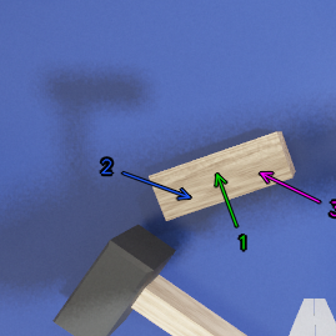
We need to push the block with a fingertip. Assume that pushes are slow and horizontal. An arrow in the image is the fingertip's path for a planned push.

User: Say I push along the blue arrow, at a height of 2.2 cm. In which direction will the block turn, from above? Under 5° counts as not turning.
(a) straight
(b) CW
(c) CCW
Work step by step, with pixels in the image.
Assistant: The push goes from (123, 173) to (189, 197).
In the image, it goes mostly right.
The center of mass is at (227, 173).
The push's line passes below the center of mass.
Pushing right, below the center of mass, turns it counterclockwise.
Answer: c
